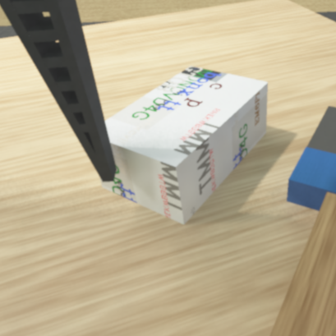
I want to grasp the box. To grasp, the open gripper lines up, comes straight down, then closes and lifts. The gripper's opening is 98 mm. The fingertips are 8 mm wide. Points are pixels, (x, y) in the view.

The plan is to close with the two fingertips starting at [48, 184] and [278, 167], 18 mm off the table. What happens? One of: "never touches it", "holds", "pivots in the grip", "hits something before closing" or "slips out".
slips out
